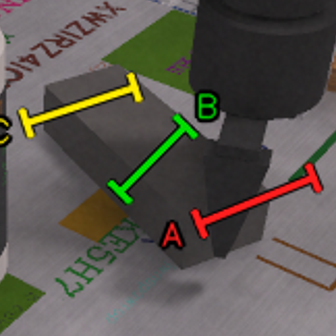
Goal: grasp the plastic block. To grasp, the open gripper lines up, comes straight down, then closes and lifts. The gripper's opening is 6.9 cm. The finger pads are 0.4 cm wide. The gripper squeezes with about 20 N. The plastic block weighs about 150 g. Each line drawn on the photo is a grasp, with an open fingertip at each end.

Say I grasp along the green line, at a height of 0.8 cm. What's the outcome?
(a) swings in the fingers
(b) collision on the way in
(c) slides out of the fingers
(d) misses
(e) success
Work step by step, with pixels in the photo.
Open fingertips: [120, 192] and [185, 126]
Way in: a finger hits the plastic block at [124, 161].
Answer: b
